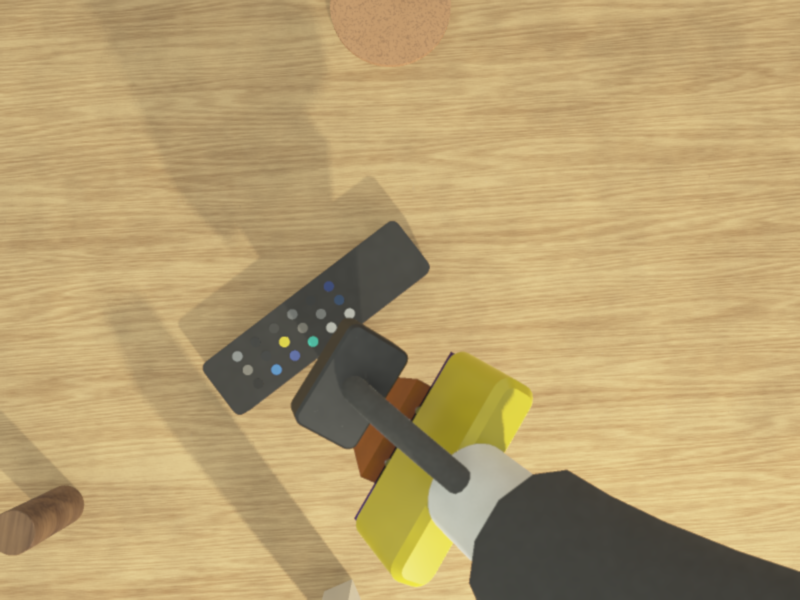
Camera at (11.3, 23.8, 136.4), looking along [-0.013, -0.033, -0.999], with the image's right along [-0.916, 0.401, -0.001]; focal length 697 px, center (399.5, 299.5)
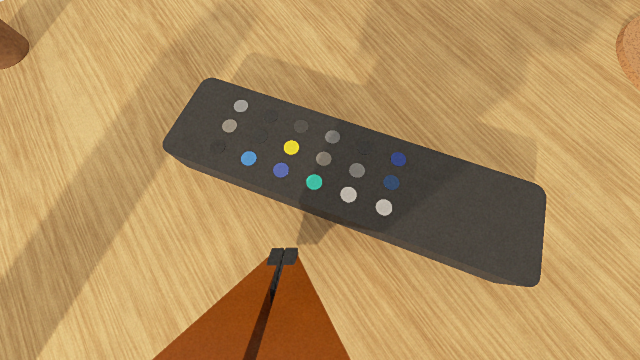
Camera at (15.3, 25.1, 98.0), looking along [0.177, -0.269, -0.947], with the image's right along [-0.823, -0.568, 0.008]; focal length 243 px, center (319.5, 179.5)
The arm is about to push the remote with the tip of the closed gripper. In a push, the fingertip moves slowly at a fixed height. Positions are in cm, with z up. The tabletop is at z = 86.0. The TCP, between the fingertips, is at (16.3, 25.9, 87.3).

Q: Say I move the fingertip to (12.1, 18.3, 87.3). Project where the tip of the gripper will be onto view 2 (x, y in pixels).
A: (454, 176)

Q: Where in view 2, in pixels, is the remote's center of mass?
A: (346, 174)

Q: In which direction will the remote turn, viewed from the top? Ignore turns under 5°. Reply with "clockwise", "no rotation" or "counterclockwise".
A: counterclockwise

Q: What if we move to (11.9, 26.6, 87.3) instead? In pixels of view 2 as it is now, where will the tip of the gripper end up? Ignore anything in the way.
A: (368, 351)

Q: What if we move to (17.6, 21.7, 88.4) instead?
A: (319, 160)

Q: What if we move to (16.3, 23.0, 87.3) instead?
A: (325, 207)
